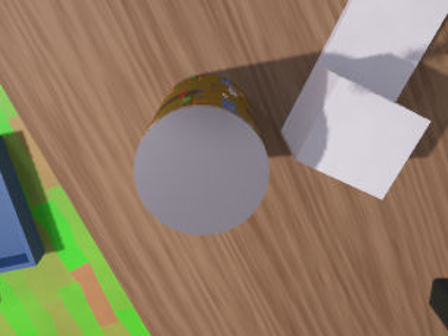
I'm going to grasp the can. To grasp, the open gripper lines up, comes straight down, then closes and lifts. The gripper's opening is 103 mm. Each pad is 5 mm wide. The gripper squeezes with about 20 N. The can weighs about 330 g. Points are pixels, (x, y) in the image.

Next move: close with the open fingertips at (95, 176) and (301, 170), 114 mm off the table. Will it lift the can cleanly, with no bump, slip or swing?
Yes.
